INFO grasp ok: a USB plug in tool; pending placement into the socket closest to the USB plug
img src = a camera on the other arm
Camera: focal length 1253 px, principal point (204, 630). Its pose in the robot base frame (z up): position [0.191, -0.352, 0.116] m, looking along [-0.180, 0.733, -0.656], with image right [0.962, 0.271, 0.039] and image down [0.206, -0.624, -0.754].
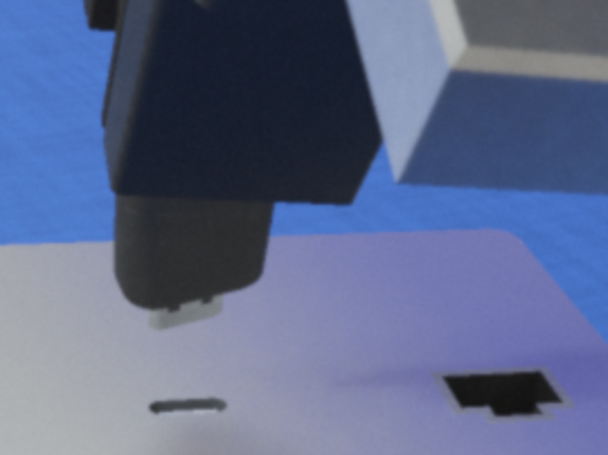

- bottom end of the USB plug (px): (184, 315)
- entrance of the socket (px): (188, 406)
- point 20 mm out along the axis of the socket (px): (194, 233)
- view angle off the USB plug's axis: 38.7°
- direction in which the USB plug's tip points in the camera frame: [-0.08, 0.41, 0.91]
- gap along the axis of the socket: 10 mm
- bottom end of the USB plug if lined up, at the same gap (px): (191, 321)
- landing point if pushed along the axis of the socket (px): (182, 400)
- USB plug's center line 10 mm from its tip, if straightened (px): (187, 225)
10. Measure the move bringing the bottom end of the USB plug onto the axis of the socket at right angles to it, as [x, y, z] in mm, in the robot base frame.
[1.0, -1.1, 0.0]
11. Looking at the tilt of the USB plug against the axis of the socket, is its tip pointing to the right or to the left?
left
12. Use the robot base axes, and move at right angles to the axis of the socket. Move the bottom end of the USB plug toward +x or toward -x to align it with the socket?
+x
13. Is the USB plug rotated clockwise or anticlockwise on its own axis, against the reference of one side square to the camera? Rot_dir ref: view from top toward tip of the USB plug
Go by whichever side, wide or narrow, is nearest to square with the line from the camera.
anticlockwise
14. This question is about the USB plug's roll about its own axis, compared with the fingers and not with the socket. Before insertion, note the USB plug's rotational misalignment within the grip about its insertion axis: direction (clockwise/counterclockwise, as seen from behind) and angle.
Counterclockwise, 12.3°
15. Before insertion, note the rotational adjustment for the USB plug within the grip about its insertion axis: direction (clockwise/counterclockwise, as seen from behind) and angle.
Clockwise, 12.3°
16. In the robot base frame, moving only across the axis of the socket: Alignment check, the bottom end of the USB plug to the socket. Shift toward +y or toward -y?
-y
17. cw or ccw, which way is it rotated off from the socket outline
ccw
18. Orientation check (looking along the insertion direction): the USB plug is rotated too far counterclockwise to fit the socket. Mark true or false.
True
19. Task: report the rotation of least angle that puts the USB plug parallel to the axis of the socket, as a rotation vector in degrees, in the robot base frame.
[-23, -9, 0]
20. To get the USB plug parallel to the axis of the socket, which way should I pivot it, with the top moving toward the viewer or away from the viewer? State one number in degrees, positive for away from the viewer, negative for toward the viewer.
24.5
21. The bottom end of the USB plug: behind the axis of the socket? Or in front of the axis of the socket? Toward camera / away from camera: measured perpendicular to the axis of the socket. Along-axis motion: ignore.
behind
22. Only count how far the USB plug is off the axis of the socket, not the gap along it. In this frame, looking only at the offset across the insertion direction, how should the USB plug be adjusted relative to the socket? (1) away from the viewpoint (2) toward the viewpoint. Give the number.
2
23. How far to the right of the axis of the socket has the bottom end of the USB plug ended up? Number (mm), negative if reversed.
-1
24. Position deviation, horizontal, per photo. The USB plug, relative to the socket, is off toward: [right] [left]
Left
